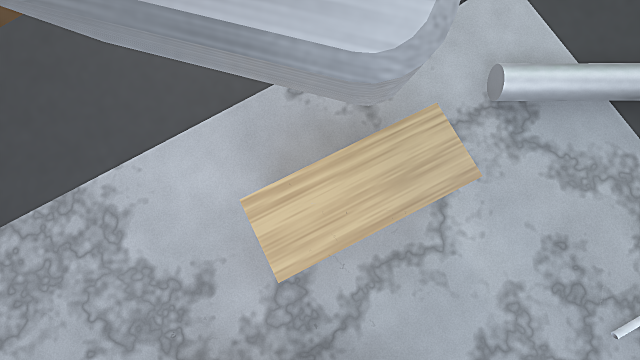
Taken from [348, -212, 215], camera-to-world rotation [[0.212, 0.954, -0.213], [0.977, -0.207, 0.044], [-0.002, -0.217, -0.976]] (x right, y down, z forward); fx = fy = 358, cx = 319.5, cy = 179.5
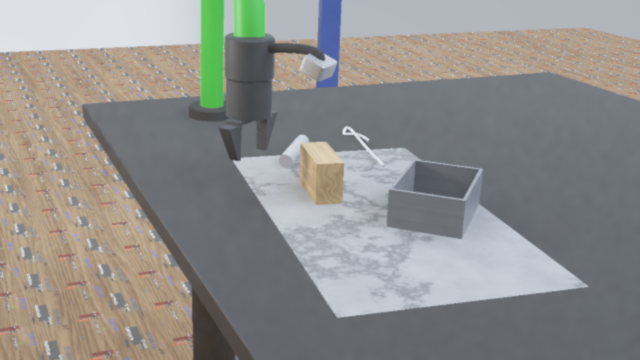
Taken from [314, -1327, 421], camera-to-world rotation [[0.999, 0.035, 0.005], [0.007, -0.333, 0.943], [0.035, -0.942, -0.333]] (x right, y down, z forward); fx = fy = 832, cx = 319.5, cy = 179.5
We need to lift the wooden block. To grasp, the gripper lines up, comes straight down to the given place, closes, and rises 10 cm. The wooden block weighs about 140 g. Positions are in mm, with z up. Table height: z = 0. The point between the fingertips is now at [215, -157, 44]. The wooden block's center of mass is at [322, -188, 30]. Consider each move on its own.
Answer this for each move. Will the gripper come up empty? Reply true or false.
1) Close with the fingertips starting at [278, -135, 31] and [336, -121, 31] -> true
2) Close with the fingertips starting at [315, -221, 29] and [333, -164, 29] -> true
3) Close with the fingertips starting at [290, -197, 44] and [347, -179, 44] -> false
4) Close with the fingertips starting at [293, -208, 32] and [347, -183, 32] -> false
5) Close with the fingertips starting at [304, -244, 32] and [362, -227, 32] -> false
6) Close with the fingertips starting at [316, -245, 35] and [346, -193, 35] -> true
